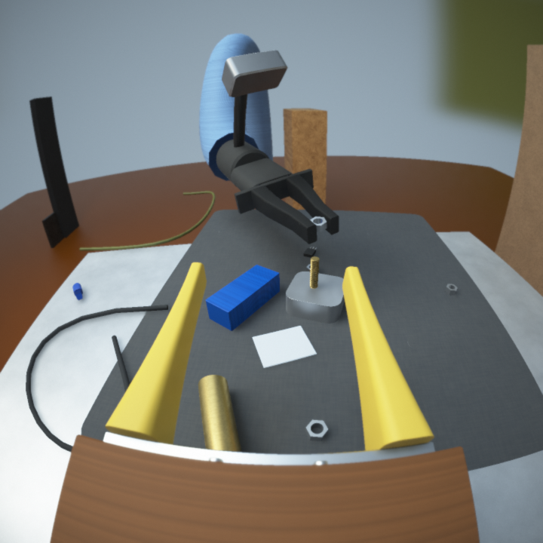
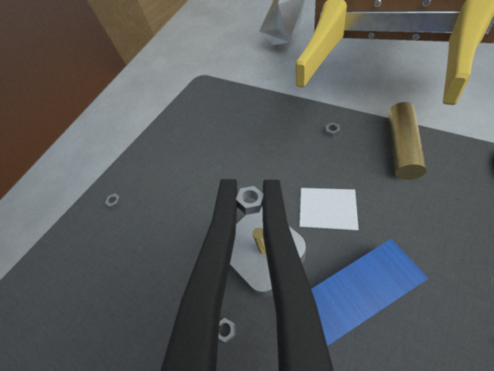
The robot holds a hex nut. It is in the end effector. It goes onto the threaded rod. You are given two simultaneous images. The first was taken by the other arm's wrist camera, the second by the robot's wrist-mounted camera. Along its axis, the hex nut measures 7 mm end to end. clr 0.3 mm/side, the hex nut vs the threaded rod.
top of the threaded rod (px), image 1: (315, 258)
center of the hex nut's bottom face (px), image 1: (318, 227)
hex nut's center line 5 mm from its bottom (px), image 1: (318, 222)
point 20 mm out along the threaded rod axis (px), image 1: (315, 238)
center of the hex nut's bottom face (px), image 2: (249, 204)
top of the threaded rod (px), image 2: (258, 232)
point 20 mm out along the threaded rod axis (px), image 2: (253, 219)
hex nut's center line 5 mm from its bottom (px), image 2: (249, 198)
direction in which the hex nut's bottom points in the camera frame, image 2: [0.00, 0.64, 0.77]
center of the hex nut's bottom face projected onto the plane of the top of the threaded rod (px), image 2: (258, 228)
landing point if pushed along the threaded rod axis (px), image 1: (317, 260)

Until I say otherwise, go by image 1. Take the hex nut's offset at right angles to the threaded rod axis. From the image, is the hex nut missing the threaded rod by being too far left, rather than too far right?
No

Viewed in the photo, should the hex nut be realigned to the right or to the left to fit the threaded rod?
Left

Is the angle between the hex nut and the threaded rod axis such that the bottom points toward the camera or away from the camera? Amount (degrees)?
away, 11°

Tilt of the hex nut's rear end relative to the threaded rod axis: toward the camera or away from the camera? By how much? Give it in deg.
toward, 11°

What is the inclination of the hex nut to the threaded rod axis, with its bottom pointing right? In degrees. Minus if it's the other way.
4

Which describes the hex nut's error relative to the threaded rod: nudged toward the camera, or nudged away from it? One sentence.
It's nudged toward the camera.

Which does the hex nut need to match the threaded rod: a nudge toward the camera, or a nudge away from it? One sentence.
It needs a nudge away from the camera.

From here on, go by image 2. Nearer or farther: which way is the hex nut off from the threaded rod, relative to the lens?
Farther
